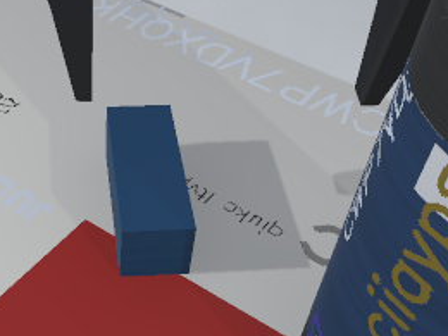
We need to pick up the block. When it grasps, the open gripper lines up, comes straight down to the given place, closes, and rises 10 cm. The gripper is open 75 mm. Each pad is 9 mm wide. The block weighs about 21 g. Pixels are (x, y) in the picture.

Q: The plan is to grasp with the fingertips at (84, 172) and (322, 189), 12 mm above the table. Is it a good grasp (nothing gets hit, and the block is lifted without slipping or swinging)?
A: Yes.
